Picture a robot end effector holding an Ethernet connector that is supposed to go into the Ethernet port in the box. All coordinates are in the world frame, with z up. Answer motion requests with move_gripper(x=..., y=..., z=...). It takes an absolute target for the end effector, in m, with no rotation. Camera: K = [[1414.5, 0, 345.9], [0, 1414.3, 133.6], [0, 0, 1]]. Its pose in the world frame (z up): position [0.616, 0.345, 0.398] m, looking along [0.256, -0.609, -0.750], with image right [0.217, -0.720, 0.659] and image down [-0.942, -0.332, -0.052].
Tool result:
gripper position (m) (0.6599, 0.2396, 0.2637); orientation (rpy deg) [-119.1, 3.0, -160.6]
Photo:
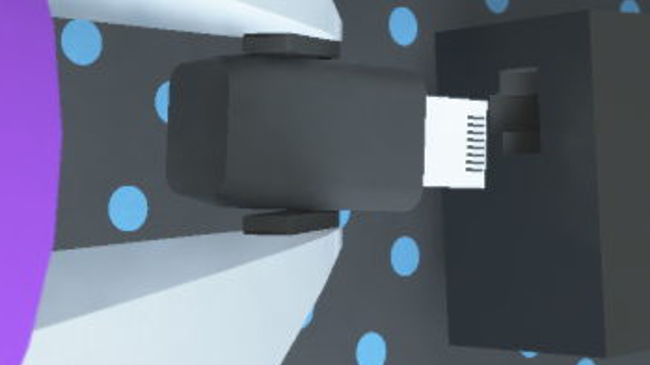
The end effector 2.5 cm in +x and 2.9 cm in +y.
move_gripper(x=0.6849, y=0.2686, z=0.2637)
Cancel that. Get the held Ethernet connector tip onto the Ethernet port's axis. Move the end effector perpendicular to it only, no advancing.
move_gripper(x=0.6641, y=0.2412, z=0.2635)
